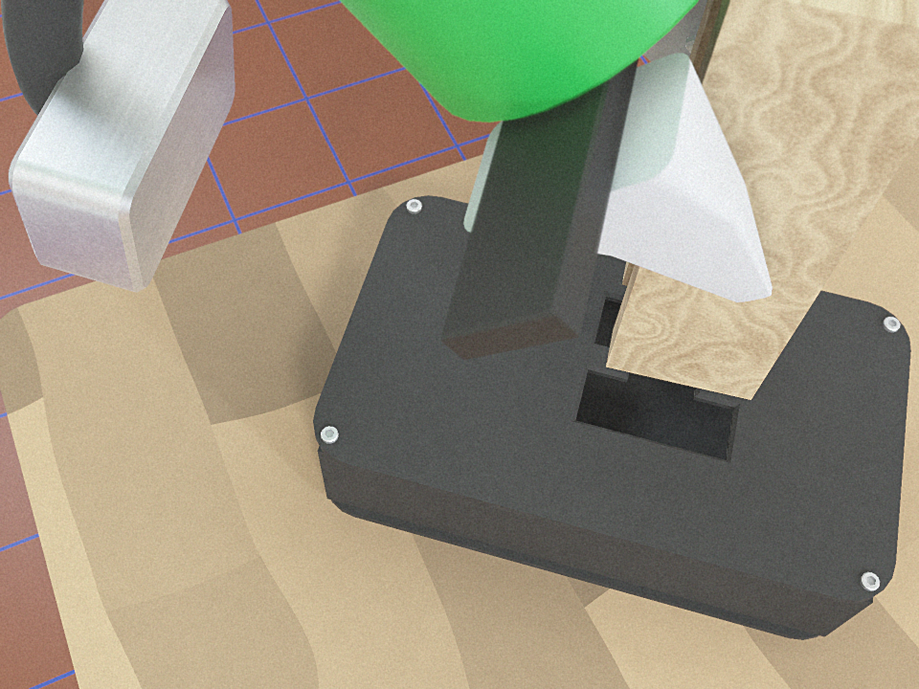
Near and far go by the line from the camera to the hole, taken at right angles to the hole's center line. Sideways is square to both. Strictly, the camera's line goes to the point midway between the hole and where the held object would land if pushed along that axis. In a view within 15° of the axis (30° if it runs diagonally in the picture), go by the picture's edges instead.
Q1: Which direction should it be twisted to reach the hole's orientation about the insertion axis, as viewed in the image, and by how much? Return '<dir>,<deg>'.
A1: clockwise,2
